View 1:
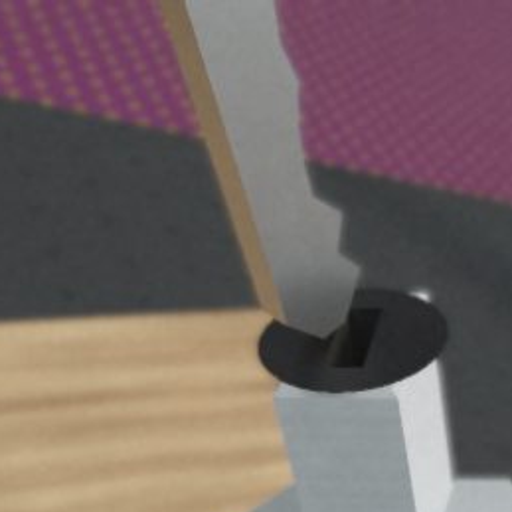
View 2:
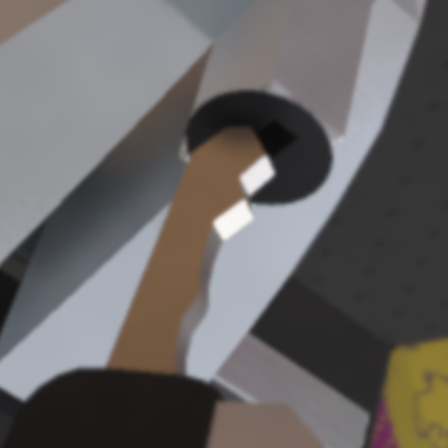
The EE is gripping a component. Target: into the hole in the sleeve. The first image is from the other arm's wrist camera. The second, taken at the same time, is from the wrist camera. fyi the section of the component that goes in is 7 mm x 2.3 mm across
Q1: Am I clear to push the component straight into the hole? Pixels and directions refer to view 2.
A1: Not yet. Swing the component's back end 5° right and 9° toward the camera, pivoting on its tip. Twist it 34° counterclockwise, as seen from its back end. Shift the component 2 mm right and 2 mm away from the camera. Then guide it straight in.
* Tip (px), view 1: (322, 323)
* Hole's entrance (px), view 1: (353, 337)
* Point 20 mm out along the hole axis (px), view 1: (296, 31)
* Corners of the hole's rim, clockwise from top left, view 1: (345, 308), (383, 309), (363, 368), (322, 368)
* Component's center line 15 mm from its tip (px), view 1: (267, 127)
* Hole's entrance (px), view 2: (259, 150)
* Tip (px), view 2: (243, 136)
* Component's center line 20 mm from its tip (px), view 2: (169, 328)
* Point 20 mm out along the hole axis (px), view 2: (213, 324)
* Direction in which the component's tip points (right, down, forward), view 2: [0.27, -0.86, 0.42]
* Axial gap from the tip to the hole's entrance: 1 mm
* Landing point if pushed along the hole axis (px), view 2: (244, 131)
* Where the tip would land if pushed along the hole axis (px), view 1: (324, 331)

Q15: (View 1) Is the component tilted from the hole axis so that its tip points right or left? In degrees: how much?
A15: Right, 3°

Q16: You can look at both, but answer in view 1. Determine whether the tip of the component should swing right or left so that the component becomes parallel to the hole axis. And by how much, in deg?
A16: Left, 3°
